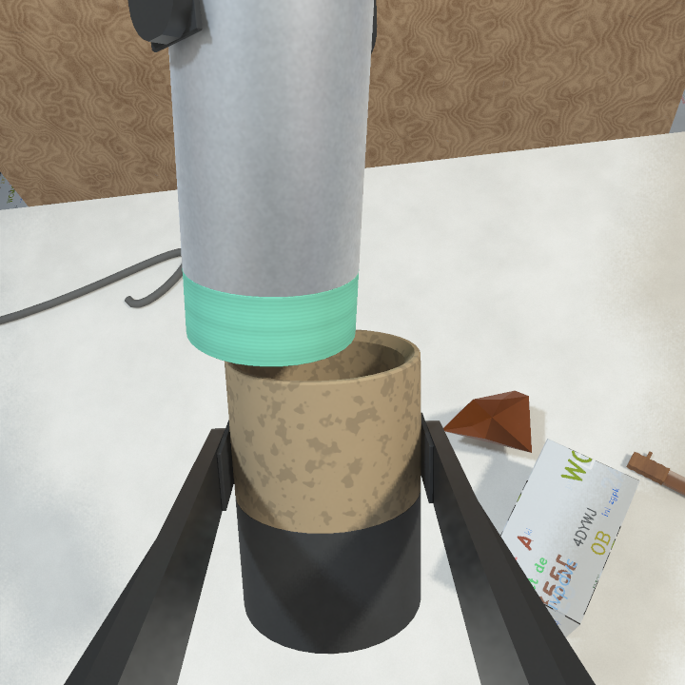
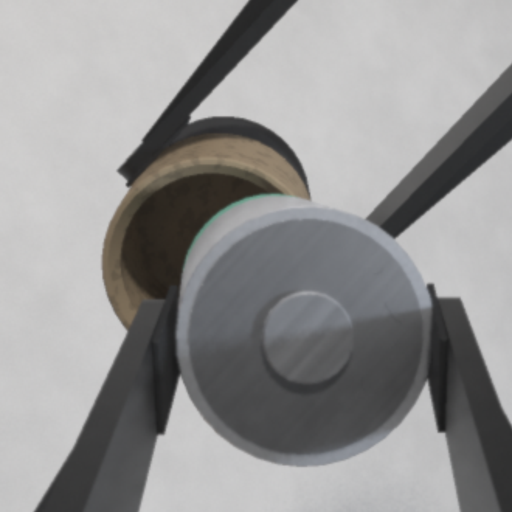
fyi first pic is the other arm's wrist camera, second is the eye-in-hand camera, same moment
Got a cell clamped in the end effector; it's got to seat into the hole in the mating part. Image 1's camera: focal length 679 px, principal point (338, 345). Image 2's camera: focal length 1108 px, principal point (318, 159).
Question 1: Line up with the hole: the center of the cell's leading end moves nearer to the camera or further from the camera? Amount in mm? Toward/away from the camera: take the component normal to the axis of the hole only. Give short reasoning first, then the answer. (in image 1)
Image 1: tip at (271, 329), hole at (322, 351)
Image 2: tip at (273, 285), hole at (211, 265)
Let g be the gap along the axis, d the offset away from image 1's camera, and s the offset to the right in image 1
s ≈ -10.0 mm
In image 1 it looks 4.8 mm out along the axis: 0.96 g + 0.27 d + 0.01 s = 4.8
In image 2 it looks 1.4 mm out along the axis: 0.27 g + 0.85 d - 0.46 s = 1.4
Solving: g = 6.8 mm, d = -5.9 mm
Final answer: 5.9 mm further

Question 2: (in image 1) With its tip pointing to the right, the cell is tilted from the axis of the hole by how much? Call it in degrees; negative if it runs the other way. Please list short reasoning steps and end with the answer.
Tip at (271, 329)
50 mm back along its center line: (271, 54)
If it were straight, that would be at (255, 56)
The difference has a component of 17.8 px to the right
At about 5.85 px/mm, that's 17.8 / 5.85 = 3.0 mm
Its rear end leans asin(3.0 / 50) = 3° that way, so its tip points to the left
Final answer: -3

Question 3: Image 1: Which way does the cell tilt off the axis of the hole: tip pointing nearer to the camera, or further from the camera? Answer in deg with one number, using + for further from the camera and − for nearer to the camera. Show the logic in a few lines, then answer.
If it were straight, the cell would be seen about 76° from end-on
It's seen about 66° from end-on
Its rear end leans 76 - 66 = 10° nearer to the camera, so its tip points further from the camera
Final answer: 10

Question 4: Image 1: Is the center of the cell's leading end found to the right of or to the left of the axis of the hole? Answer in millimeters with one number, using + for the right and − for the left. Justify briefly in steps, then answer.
Tip at (271, 329), hole at (322, 351)
Gap along the axis ≈ 6.7 mm
Pushed straight in, it lands at (273, 362)
Its miss has a component of 49.2 px to the left
Scale that way ≈ 4.9 px/mm
Offset = 49.2 / 4.9 = 10.0 mm
Final answer: -10.0

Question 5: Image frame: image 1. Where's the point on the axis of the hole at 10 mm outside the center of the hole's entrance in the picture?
(320, 305)

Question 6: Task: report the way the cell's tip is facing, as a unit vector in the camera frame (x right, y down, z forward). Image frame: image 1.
[-0.04, 0.90, 0.43]

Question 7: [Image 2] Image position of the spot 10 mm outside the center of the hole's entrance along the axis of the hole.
(208, 280)

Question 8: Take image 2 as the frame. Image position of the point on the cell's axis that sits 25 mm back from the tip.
(284, 301)

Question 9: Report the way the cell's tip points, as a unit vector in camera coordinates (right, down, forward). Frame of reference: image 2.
[-0.11, 0.01, 0.99]

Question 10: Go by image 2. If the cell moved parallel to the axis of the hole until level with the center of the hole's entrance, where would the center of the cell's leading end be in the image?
(273, 275)
